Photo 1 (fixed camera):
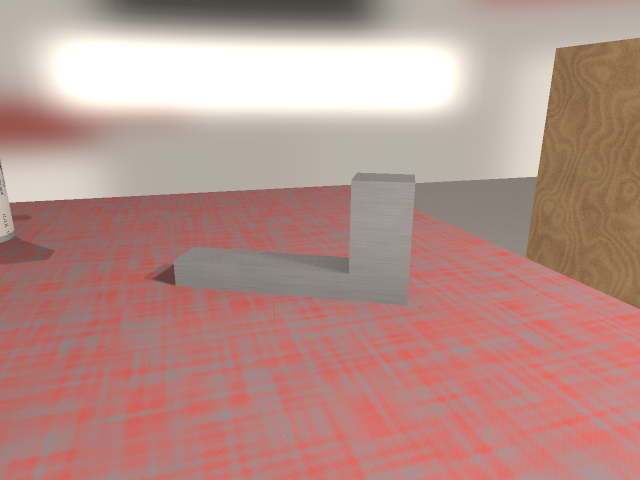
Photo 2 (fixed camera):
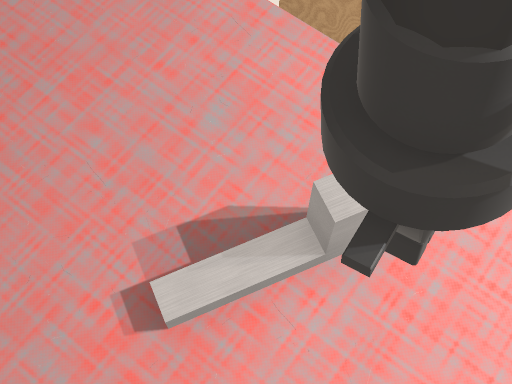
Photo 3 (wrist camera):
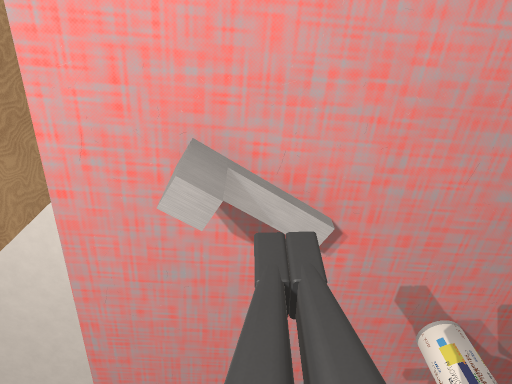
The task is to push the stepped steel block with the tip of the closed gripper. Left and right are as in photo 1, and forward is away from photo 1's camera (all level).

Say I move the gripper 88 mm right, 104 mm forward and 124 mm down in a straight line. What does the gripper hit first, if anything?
Nothing
